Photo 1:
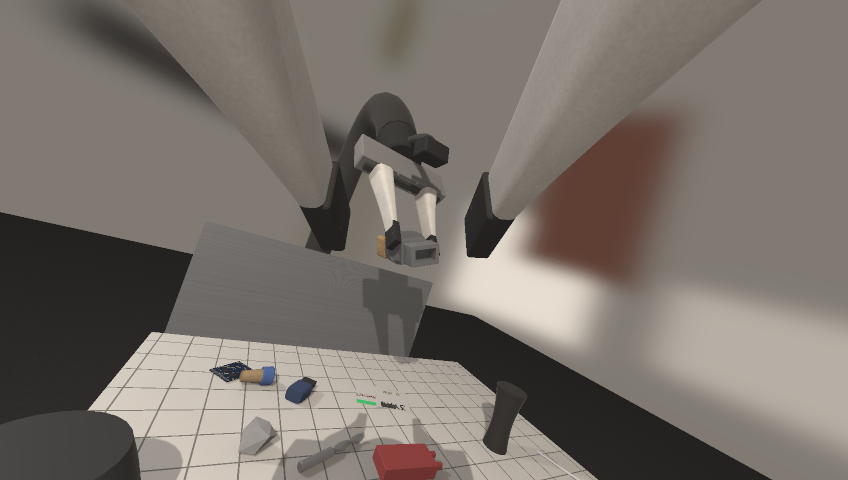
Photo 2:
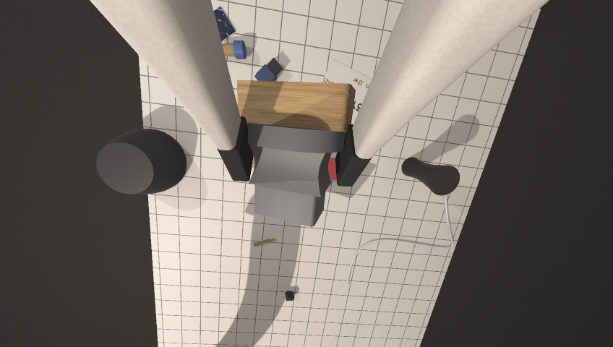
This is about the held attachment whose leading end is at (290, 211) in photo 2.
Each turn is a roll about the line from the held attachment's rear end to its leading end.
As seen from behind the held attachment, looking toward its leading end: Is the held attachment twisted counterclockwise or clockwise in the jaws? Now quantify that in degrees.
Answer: 21.8° clockwise
